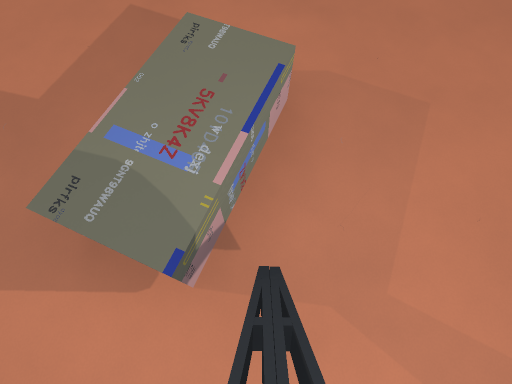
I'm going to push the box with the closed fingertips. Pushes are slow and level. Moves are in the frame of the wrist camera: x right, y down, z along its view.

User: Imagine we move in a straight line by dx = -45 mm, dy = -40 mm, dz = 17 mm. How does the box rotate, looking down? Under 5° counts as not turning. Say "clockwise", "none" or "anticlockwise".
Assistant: clockwise
